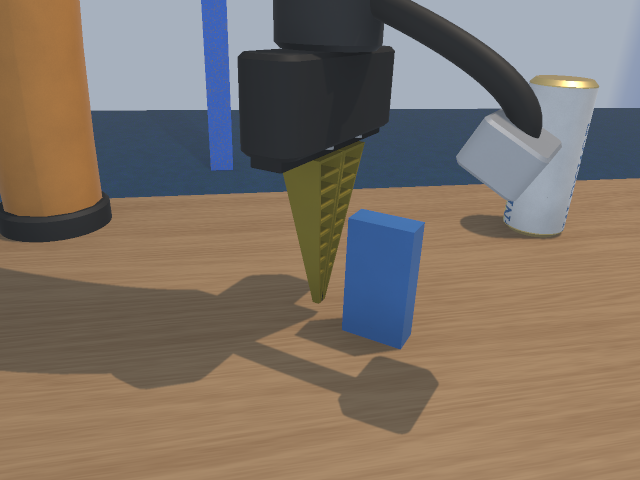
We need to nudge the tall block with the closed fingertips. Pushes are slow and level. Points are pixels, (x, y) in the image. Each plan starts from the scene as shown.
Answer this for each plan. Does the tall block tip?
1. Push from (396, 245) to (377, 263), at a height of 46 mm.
Yes
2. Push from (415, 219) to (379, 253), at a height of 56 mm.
Yes
